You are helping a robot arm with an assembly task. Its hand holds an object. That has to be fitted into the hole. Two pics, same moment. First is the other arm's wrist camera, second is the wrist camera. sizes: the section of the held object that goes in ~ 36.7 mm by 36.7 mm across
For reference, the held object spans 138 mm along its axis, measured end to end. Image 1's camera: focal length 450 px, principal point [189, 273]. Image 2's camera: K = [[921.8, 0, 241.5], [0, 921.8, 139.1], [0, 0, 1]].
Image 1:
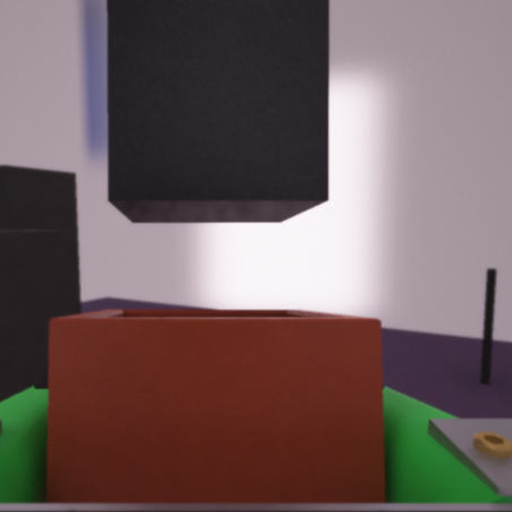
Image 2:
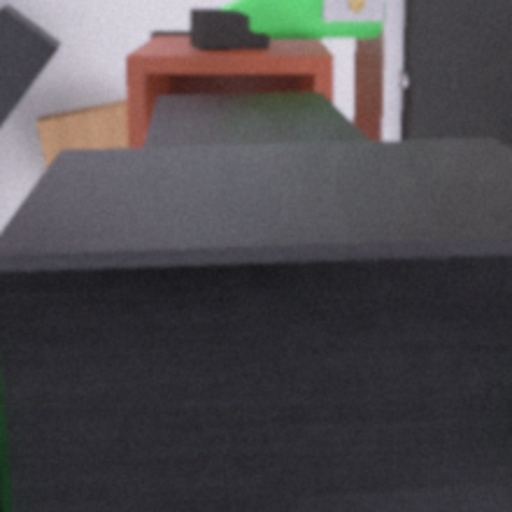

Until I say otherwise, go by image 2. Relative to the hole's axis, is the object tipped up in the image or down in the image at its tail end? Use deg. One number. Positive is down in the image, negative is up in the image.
0

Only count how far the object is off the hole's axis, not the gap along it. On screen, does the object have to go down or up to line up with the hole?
Down

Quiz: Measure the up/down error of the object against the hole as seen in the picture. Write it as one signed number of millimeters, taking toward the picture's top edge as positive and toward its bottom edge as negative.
+0.7 mm

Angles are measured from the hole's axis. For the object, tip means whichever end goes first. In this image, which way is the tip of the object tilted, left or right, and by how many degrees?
Left, 4 degrees

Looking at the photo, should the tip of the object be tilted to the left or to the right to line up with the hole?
To the right.
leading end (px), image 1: [211, 214]
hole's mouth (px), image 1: [208, 312]
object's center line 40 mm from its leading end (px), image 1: [211, 18]
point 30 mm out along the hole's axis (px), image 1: [208, 171]
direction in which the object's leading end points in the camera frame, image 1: [0.00, 1.00, 0.01]
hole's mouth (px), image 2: [230, 158]
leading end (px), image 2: [241, 173]
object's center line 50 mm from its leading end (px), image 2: [255, 237]
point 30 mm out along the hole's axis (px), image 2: [226, 186]
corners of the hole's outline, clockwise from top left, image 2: [144, 75], [315, 74], [313, 239], [148, 239]
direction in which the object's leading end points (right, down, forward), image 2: [-0.05, -0.18, 0.98]
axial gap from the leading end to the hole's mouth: 20.3 mm
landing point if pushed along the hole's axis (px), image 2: [242, 155]
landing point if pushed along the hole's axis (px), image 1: [212, 313]
